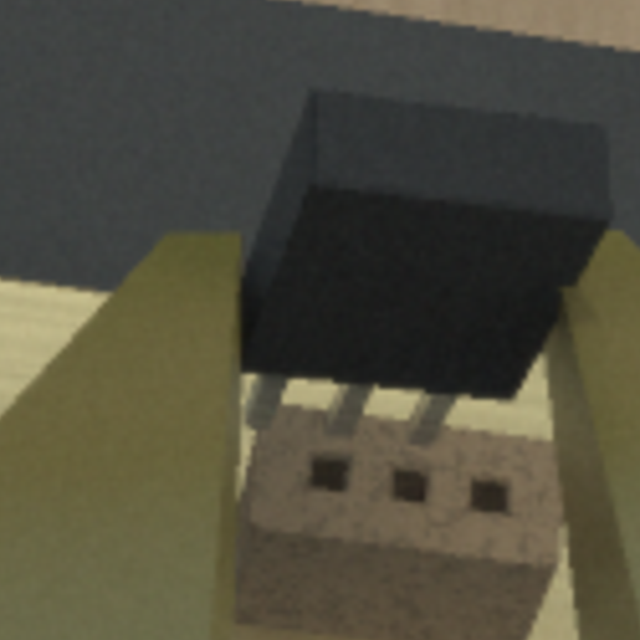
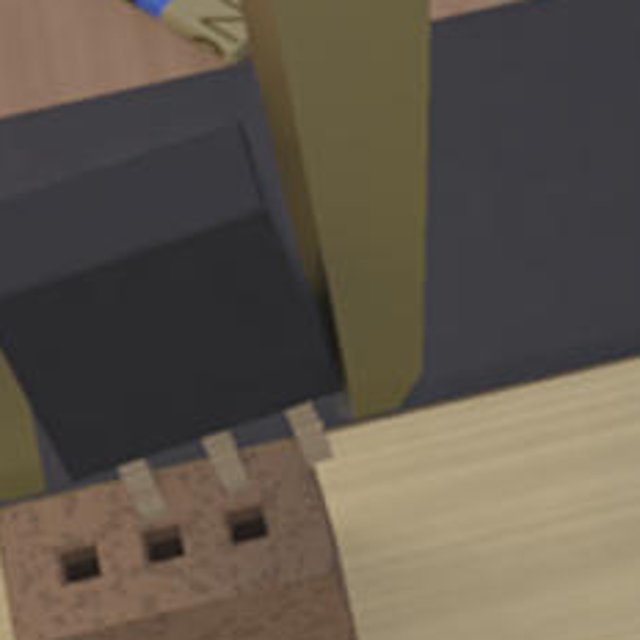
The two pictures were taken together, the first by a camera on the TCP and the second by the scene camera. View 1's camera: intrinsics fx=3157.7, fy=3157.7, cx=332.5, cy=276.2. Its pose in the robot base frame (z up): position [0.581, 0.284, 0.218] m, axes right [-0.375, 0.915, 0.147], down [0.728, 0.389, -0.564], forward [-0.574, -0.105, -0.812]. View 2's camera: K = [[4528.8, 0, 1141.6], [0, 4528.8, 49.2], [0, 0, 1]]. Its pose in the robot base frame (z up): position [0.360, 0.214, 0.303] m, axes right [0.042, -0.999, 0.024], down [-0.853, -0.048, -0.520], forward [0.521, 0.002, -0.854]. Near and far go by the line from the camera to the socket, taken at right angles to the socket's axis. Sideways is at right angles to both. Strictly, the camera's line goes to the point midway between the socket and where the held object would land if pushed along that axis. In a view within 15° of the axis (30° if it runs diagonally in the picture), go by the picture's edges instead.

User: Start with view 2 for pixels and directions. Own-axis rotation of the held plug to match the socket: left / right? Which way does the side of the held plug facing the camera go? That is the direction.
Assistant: Left
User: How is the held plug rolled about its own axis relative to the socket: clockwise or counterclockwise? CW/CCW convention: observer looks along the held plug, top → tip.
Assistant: Counterclockwise
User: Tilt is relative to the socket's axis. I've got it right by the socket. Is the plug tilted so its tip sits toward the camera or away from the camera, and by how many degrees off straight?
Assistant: Tip toward the camera, 4°
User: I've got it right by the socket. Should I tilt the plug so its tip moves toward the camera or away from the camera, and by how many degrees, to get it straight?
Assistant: Tip away from the camera, 4°
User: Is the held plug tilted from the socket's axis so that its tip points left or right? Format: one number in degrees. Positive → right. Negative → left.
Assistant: +3
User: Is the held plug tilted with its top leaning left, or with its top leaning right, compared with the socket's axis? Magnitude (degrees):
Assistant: 3° left
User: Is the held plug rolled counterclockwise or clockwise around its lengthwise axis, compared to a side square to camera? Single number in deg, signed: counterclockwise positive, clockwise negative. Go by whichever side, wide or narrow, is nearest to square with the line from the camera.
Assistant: -8
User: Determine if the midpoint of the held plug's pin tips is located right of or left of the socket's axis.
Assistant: Right
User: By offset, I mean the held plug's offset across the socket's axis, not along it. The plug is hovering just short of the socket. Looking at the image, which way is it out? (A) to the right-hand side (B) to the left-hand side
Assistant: A
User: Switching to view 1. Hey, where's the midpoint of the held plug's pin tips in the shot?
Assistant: (338, 426)
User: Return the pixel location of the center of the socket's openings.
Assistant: (409, 483)
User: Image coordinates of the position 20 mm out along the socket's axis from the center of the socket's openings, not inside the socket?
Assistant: (468, 305)
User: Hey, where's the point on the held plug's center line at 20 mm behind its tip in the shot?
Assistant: (413, 259)
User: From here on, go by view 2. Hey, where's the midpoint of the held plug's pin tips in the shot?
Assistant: (237, 479)
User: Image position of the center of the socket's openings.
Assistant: (163, 541)
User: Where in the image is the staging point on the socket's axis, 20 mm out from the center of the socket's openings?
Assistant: (106, 392)
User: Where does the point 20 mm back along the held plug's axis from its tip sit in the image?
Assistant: (157, 312)
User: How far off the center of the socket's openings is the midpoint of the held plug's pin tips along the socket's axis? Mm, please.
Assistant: 5.5 mm
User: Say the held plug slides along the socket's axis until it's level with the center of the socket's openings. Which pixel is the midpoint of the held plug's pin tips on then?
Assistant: (250, 519)
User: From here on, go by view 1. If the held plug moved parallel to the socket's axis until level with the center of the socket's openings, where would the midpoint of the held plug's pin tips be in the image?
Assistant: (325, 473)
